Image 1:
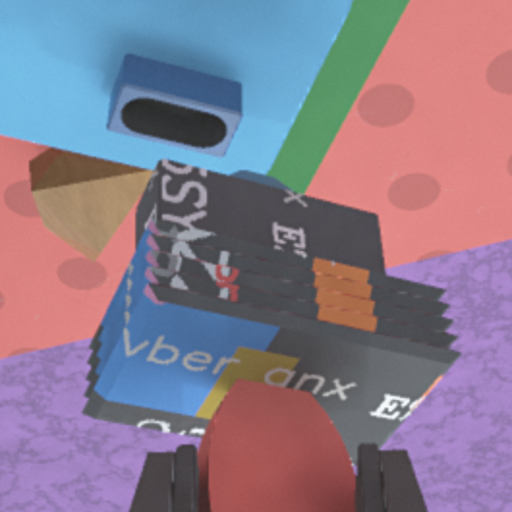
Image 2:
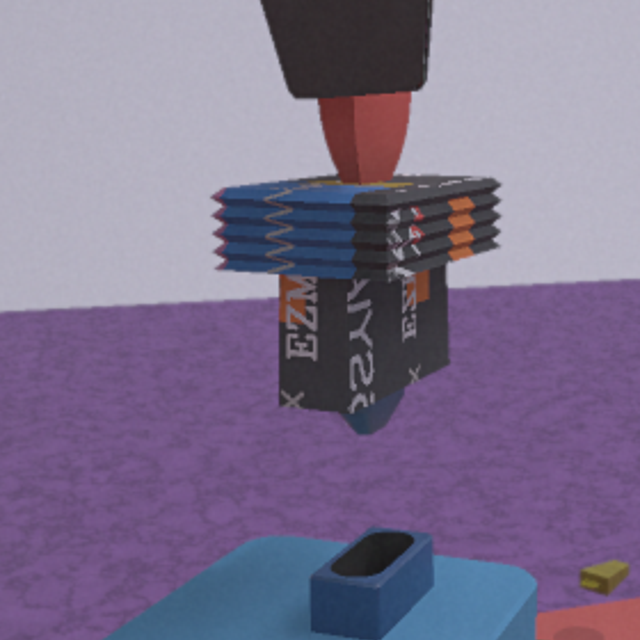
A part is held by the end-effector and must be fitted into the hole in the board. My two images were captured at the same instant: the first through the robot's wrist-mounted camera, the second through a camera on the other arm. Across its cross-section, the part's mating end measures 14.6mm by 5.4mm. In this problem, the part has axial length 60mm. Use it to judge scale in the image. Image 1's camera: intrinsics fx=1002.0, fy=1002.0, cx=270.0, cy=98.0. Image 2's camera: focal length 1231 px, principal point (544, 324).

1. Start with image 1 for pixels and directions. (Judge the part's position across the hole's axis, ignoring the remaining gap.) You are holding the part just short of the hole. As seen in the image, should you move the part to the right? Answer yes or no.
No

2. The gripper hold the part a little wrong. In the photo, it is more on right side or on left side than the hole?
Right side

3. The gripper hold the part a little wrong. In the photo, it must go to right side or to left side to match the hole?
Left side

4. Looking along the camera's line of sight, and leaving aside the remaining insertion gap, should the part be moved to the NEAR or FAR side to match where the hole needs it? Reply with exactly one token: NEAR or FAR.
FAR

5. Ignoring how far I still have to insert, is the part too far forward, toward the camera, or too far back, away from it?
It's too far forward.

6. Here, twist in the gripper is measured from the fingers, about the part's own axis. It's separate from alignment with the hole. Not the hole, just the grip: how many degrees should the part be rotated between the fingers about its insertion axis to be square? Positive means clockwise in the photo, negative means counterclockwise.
-23°

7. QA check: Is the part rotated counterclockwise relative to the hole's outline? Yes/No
No
